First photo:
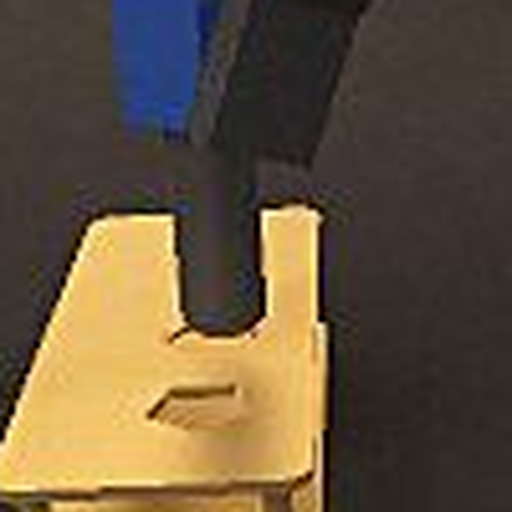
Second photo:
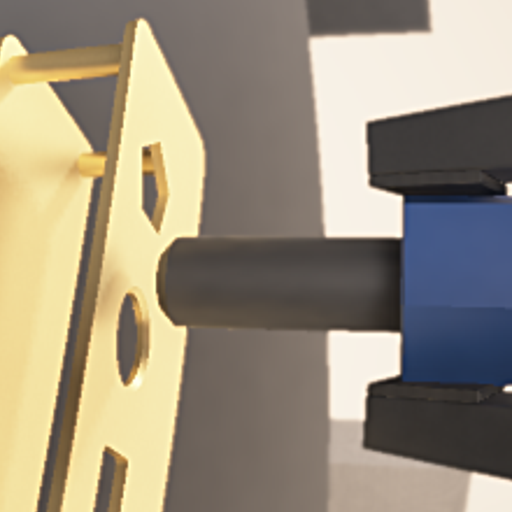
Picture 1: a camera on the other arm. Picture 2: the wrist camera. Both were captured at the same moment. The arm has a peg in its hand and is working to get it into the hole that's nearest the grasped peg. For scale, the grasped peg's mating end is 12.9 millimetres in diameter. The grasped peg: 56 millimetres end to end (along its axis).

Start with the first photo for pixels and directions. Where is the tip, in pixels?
(225, 326)
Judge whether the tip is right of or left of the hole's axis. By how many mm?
right, 2.2 mm
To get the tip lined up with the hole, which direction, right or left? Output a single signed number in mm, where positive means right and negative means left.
-2.2
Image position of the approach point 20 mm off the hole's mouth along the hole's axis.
(201, 213)
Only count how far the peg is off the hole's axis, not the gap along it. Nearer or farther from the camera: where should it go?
farther
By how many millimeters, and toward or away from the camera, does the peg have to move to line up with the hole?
8.1 mm away from the camera.
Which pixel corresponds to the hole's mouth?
(211, 334)
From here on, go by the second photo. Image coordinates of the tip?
(165, 281)
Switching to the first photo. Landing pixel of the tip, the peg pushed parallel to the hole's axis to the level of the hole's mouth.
(227, 354)
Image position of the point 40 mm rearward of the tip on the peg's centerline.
(205, 67)
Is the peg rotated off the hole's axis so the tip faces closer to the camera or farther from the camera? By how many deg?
0°
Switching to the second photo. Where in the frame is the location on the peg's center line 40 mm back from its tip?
(446, 286)
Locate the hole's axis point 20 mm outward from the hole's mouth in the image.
(269, 343)
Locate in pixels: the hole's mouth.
(134, 339)
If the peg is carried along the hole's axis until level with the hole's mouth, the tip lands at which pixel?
(135, 281)
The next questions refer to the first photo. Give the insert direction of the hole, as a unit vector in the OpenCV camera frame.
[0.04, 0.87, 0.50]
